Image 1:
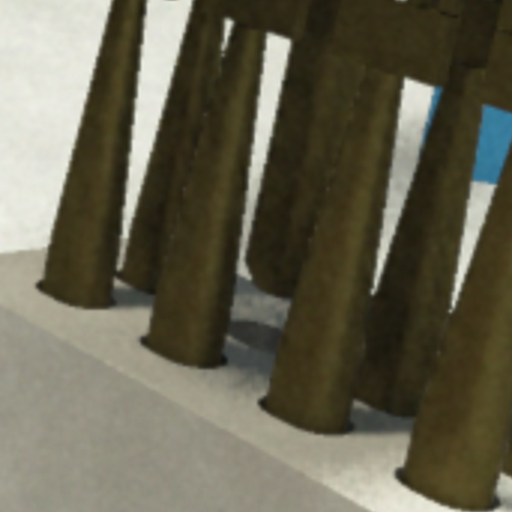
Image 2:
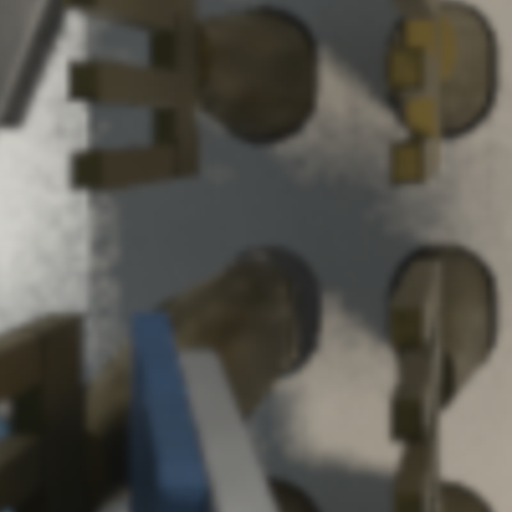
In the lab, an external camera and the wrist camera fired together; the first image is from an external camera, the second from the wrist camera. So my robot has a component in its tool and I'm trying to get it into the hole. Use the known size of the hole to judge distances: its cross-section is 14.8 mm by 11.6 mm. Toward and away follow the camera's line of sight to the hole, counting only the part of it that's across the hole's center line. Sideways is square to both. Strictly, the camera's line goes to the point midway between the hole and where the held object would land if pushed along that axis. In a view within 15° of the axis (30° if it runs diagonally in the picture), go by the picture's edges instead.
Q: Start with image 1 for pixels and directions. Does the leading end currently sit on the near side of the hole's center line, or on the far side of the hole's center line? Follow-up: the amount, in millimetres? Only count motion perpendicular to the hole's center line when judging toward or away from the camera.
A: 0 mm
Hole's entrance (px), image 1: [264, 337]
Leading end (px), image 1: [276, 290]
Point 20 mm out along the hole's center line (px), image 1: [289, 223]
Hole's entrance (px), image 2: [267, 313]
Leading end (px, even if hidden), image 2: [258, 317]
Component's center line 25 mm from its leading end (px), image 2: [225, 345]
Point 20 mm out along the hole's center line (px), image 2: [244, 333]
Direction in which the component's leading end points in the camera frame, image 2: [0.23, -0.12, 0.97]
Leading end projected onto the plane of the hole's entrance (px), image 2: [267, 309]
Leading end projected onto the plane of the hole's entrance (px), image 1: [266, 338]
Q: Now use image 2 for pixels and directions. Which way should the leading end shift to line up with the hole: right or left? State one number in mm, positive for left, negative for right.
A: 0
